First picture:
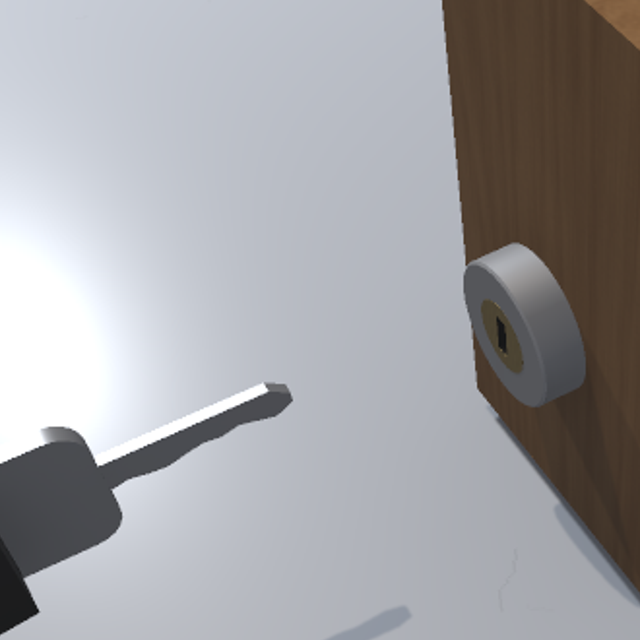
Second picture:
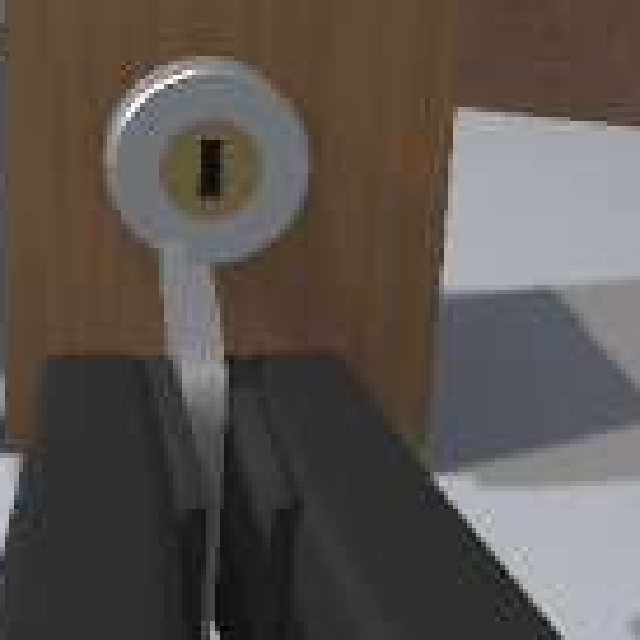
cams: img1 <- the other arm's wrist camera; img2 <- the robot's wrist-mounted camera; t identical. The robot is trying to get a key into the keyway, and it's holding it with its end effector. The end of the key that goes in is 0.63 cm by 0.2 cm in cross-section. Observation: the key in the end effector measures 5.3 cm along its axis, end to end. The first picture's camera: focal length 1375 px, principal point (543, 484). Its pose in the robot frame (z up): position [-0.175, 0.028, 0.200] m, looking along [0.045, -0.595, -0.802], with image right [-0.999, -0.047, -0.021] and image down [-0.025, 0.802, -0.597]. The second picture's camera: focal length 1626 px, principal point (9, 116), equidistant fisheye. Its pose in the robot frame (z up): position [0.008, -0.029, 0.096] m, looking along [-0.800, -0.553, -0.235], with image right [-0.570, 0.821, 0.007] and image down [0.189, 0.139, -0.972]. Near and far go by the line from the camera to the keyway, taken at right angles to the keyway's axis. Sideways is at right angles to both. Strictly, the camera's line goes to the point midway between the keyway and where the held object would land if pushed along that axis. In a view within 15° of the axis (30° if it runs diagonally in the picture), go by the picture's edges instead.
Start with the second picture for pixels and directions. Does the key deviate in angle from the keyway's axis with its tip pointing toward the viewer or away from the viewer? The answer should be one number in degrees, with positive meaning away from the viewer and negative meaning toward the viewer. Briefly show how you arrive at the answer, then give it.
If it were straight, the key would be seen about 19° from end-on
It's seen about 21° from end-on
Its back end leans 21 - 19 = 2° away from the viewer, so its tip points toward the viewer
Answer: -2

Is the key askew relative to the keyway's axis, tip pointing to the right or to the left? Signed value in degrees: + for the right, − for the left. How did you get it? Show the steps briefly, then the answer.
Tip at (170, 257)
30 mm back along its center line: (184, 387)
If it were straight, that would be at (205, 373)
The difference has a component of 24.6 px to the left
At about 12.18 px/mm, that's 24.6 / 12.18 = 2.0 mm
Its back end leans asin(2.0 / 30) = 4° that way, so its tip points to the right
Answer: +4

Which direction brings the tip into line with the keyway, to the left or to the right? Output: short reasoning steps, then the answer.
Tip at (170, 257), keyway at (210, 169)
Gap along the axis ≈ 32.2 mm
Pushed straight in, it lands at (144, 171)
Its miss has a component of 62.6 px to the left
Scale that way ≈ 8.43 px/mm
Offset = 62.6 / 8.43 = 7.4 mm
Answer: Right
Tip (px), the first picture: (289, 392)
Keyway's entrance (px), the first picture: (502, 336)
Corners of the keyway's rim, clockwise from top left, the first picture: (496, 315), (505, 325), (507, 357), (498, 346)
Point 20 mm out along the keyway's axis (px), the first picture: (386, 391)
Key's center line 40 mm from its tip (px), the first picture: (29, 507)
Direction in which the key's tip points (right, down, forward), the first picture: [0.87, -0.42, 0.24]
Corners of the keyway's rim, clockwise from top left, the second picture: (200, 140), (223, 140), (220, 197), (198, 197)
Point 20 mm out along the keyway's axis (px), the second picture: (233, 218)
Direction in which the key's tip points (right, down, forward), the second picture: [0.06, -0.27, 0.96]
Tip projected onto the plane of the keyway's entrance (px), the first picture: (476, 306)

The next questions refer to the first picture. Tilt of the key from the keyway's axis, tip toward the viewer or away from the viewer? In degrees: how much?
Toward, 4°
